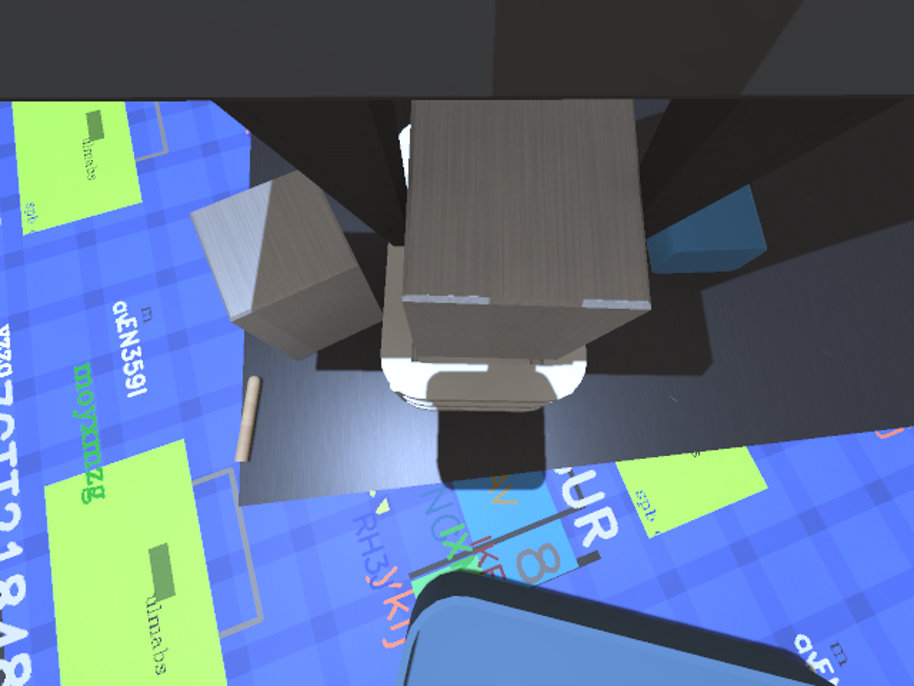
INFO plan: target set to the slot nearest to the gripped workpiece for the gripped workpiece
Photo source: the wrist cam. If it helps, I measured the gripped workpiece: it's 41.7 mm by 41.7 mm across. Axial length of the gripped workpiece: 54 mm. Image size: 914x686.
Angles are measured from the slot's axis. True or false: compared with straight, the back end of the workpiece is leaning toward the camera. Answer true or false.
true
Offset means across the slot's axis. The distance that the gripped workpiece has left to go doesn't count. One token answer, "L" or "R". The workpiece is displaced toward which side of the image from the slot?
R
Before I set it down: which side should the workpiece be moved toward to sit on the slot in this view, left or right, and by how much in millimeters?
Left, 2 millimeters
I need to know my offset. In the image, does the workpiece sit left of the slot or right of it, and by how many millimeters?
Right of it, 2 mm
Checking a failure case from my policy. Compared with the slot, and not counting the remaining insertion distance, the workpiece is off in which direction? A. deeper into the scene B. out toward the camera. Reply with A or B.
B
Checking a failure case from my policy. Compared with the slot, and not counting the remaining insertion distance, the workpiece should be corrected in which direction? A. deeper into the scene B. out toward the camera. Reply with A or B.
A
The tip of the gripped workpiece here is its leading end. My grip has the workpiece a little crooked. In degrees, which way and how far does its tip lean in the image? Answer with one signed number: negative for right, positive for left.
3°
